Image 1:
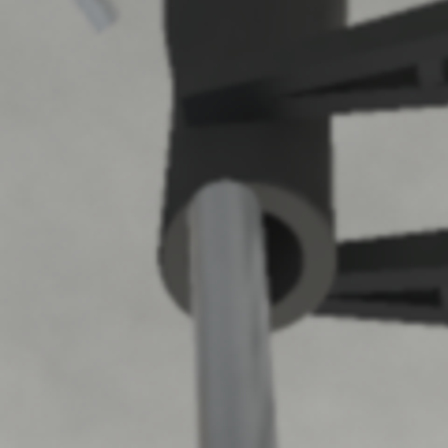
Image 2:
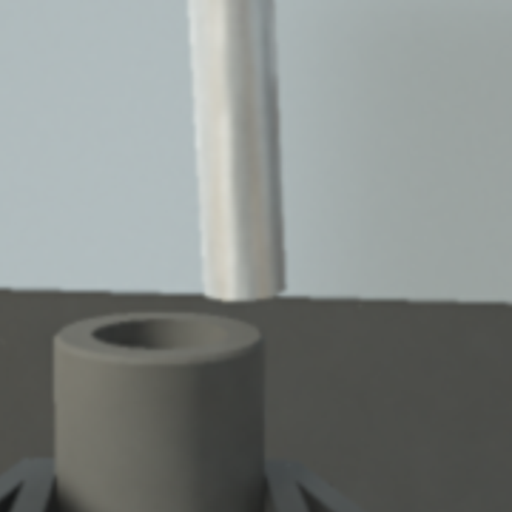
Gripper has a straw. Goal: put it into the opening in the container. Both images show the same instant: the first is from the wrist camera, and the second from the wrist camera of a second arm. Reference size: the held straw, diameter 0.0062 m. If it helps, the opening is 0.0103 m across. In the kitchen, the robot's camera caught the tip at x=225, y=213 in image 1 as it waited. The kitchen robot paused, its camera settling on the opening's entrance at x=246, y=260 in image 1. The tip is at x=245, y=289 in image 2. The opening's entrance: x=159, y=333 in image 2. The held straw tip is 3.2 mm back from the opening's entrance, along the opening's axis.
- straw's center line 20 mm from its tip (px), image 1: x=232, y=344
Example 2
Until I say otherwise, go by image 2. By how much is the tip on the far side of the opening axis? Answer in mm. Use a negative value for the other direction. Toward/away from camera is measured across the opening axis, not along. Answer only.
+1.0
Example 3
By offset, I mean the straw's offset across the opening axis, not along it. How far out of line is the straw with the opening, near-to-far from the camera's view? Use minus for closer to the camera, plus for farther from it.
+1.0 mm
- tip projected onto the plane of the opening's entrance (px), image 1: x=225, y=196
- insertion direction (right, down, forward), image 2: [0.00, 0.98, 0.22]
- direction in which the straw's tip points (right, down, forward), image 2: [0.05, 0.96, 0.27]
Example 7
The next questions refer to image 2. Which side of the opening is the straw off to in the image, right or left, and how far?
Right, 6.4 mm
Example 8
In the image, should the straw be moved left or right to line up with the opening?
Left
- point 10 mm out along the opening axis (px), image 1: x=244, y=318
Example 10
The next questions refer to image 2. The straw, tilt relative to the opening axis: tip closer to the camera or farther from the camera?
farther
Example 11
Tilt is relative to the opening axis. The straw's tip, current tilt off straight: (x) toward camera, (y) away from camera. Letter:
y
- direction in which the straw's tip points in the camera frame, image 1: [-0.04, -0.68, 0.73]
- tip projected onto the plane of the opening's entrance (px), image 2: x=245, y=330
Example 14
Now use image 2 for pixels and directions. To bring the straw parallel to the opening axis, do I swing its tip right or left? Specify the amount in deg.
3 degrees left
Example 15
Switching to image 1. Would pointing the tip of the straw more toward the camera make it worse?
Yes
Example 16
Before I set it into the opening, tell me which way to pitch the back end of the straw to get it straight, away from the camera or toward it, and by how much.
Toward the camera by 3°
